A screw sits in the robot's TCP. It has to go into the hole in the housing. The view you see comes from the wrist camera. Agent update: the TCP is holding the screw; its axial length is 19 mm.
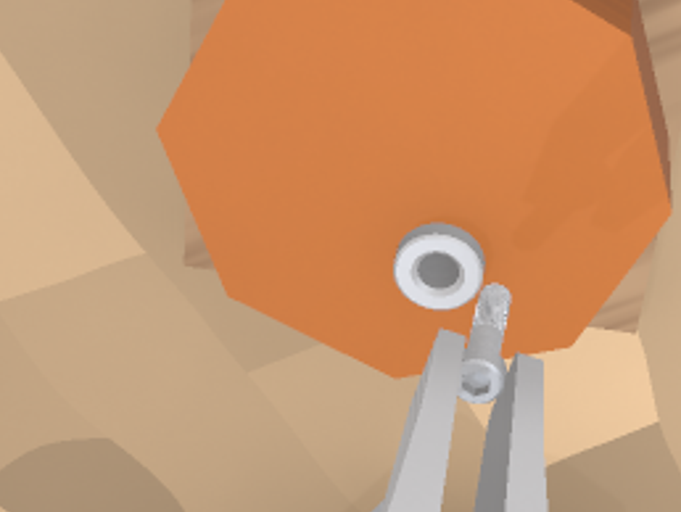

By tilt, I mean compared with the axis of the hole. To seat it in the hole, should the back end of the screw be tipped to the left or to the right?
right
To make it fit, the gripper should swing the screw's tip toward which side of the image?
Left
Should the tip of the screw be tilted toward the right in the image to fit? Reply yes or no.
no
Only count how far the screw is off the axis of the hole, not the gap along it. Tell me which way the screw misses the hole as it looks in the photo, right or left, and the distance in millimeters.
Right, 7.5 millimeters
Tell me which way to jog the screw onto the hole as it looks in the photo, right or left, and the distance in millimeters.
Left, 7.5 millimeters
